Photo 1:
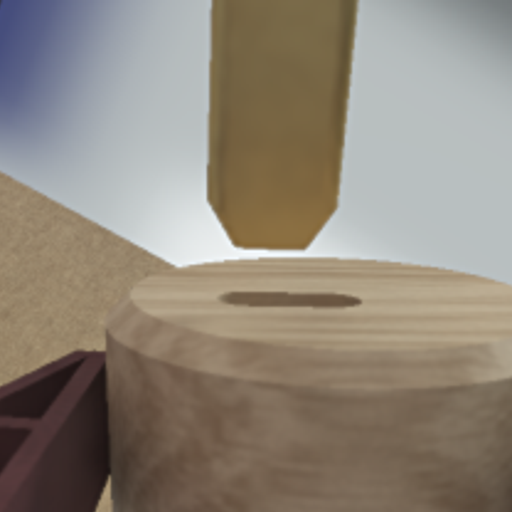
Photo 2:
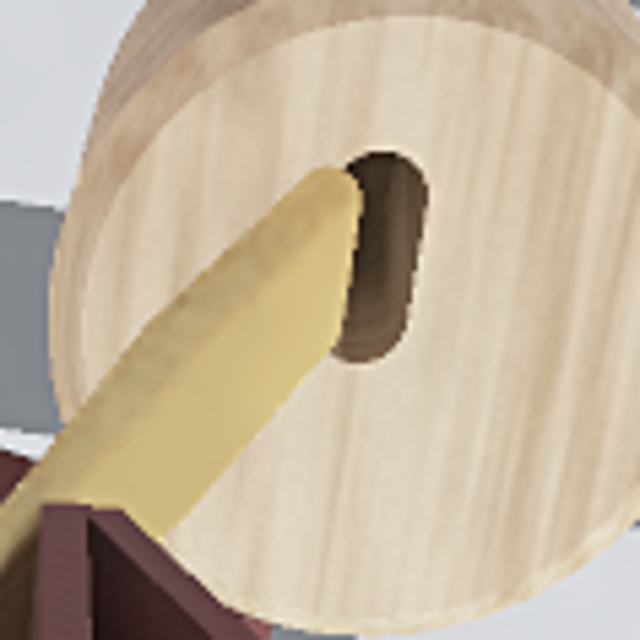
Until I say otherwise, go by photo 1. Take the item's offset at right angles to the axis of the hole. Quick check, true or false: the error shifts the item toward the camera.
True

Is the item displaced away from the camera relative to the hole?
No

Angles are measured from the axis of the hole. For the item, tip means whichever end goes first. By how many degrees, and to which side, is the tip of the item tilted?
2.2° to the left

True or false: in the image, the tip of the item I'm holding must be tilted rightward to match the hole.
True

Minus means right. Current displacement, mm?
2.0 mm

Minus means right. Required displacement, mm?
-2.0 mm

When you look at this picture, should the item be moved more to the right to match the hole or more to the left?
right

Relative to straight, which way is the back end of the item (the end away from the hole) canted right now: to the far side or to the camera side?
Camera side

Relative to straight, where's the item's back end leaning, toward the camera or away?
It's leaning toward the camera.
